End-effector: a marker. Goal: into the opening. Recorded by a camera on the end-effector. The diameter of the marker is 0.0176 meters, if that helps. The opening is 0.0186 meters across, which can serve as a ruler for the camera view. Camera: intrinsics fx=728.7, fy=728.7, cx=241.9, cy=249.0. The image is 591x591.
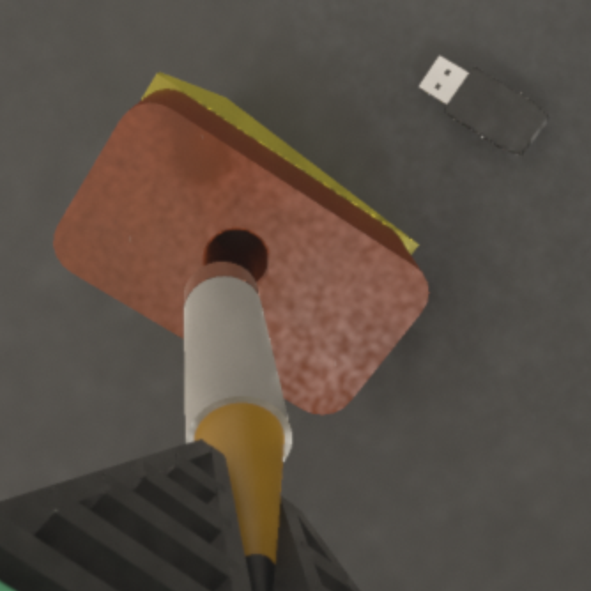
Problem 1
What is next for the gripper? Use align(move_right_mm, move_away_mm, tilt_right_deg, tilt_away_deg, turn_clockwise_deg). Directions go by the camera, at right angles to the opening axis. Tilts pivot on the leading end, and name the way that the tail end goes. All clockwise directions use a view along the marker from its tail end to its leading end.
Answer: align(3.1, 5.3, -6, -3, 0)
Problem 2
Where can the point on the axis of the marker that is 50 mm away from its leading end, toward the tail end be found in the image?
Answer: (236, 418)
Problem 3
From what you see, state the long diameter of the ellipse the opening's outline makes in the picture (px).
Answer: 63 px
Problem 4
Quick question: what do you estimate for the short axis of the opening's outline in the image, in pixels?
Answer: 59 px
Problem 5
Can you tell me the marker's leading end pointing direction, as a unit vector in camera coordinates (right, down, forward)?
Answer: [-0.08, -0.37, 0.92]
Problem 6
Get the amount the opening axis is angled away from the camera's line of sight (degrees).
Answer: 19 deg
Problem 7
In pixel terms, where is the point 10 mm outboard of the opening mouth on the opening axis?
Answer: (235, 272)
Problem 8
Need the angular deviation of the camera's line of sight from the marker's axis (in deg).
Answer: 26 deg
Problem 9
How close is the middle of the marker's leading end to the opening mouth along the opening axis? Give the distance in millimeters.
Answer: 40.6 mm
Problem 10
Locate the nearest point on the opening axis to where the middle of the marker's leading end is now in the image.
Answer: (231, 316)
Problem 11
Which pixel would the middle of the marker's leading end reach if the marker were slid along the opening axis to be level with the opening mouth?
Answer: (227, 242)
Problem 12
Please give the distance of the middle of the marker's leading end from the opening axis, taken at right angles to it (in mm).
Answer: 6.1 mm
